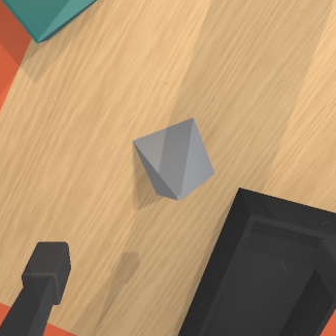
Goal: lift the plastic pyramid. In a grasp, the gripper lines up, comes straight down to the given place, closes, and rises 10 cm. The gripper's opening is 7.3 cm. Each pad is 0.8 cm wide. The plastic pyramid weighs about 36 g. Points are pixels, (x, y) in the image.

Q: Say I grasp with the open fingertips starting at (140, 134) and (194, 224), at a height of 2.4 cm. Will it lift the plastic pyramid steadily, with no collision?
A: Yes
